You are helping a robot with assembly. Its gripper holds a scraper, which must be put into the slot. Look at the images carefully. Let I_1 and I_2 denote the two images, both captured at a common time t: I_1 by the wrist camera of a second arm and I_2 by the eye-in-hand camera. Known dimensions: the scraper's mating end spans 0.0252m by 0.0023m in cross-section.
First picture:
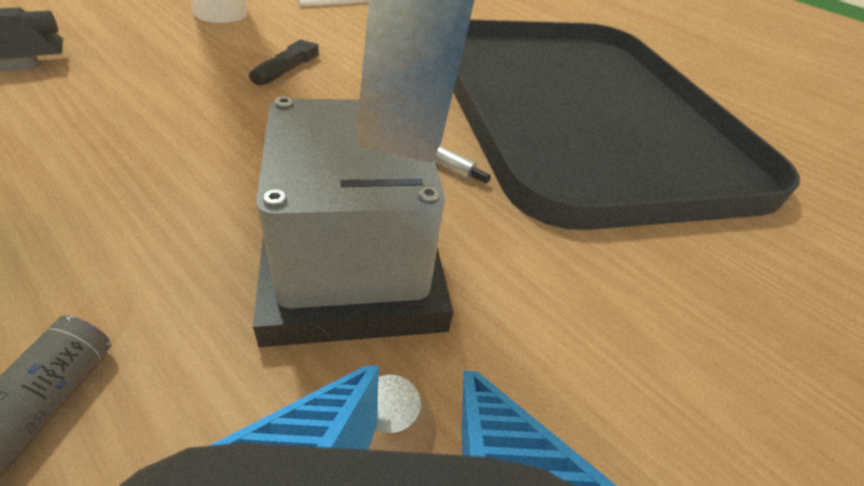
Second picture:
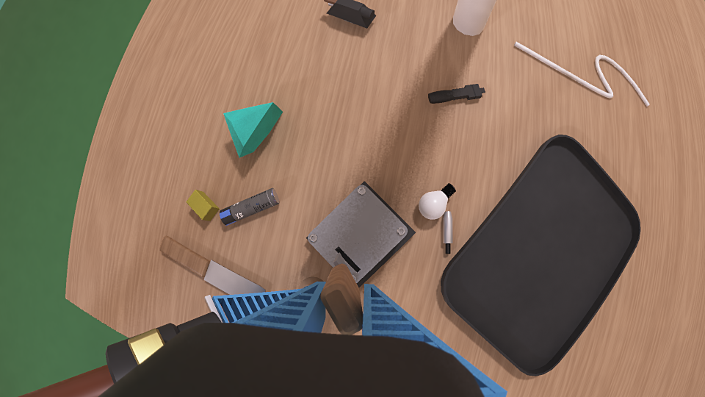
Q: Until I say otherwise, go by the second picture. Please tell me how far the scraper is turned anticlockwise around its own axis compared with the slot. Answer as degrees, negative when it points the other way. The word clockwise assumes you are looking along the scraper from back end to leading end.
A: -16

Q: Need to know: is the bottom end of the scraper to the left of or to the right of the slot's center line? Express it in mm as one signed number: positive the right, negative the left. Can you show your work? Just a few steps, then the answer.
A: Leading end at [346, 266], slot at [347, 259]
Gap along the axis ≈ 13.3 mm
Pushed straight in, it lands at [348, 265]
Its miss has a component of 0.2 px to the right
Scale that way ≈ 1.19 px/mm
Offset = 0.2 / 1.19 = 0.2 mm
So: 0.2

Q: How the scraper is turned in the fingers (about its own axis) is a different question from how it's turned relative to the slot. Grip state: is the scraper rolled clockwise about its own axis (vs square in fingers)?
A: No

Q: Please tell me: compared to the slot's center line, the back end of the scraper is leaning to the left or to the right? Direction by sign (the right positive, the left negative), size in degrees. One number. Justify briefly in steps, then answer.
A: Leading end at [346, 266]
50 mm back along its center line: [345, 275]
If it were straight, that would be at [338, 272]
The difference has a component of 6.9 px to the right
At about 1.54 px/mm, that's 6.9 / 1.54 = 4.5 mm
Its back end leans asin(4.5 / 50) = 5° that way, so its leading end points to the left
So: 5

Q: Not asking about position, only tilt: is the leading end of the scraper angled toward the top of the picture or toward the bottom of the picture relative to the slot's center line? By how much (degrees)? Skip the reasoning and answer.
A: Up, 2 degrees

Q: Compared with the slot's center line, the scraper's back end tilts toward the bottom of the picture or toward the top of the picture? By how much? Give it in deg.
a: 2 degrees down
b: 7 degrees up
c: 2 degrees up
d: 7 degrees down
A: a

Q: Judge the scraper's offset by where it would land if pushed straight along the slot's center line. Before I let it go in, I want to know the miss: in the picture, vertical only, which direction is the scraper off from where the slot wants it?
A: Down

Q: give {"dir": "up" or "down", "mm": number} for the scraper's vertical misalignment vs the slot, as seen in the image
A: {"dir": "down", "mm": 4.7}
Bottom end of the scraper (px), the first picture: [396, 154]
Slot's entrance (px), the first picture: [382, 182]
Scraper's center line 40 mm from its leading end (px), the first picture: [418, 17]
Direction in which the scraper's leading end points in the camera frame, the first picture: [-0.19, 0.73, 0.66]
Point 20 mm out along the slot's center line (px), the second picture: [345, 260]
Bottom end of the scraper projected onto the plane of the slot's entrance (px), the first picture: [394, 188]

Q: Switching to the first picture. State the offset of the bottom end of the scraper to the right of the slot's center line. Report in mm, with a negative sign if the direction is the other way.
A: 3.9

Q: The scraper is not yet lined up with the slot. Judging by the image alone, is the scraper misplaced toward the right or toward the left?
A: Toward the right
